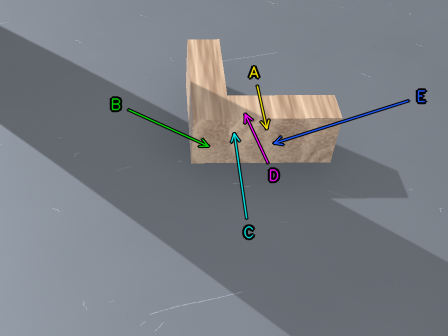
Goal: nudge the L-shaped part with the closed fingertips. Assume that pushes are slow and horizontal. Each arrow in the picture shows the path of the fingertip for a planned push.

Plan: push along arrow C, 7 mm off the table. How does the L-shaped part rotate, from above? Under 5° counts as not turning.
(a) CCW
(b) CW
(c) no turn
c
